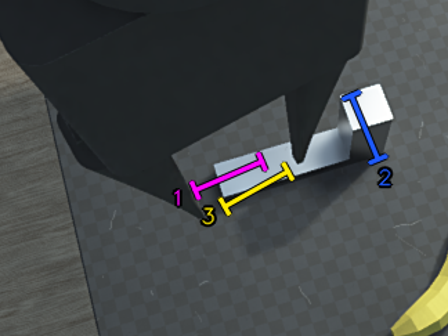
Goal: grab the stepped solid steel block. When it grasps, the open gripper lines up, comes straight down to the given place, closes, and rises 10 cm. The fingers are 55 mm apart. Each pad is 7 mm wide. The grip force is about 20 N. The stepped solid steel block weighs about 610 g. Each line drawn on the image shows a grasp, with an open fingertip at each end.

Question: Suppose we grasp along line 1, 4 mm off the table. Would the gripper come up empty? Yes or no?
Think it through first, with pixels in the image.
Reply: Open fingertips: (195, 190) and (261, 161)
Way in: a finger hits the stepped solid steel block at (265, 159).
Answer: Yes
